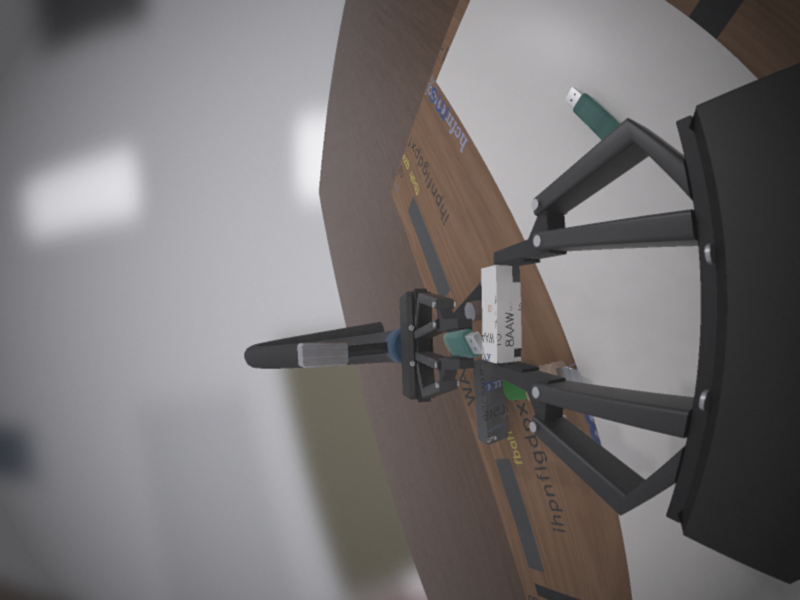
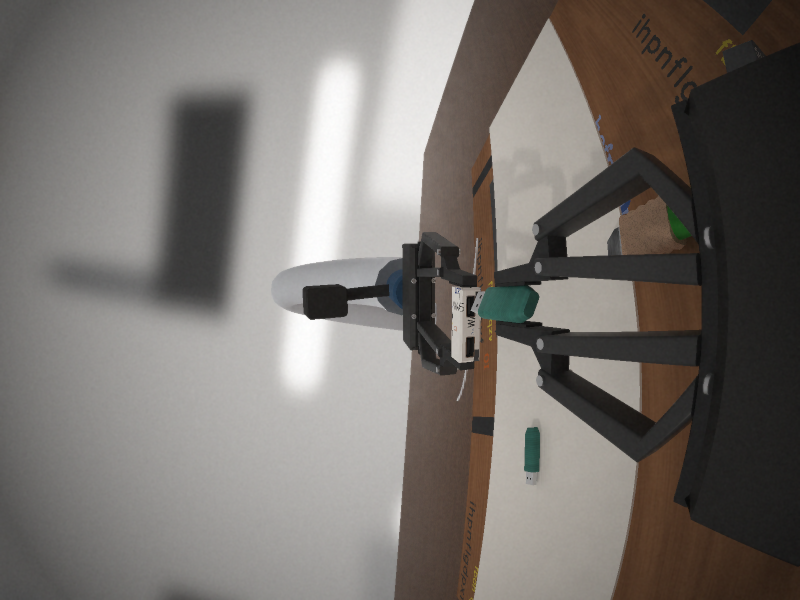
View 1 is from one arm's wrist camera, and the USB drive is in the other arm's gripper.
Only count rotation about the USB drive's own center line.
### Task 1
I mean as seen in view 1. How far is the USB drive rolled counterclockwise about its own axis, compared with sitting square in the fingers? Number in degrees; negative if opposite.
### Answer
27
